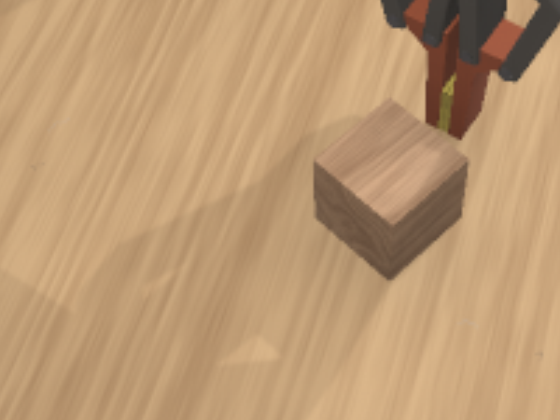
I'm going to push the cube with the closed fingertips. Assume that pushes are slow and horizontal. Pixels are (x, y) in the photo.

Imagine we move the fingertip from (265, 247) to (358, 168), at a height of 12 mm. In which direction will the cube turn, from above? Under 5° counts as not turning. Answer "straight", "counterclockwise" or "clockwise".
clockwise
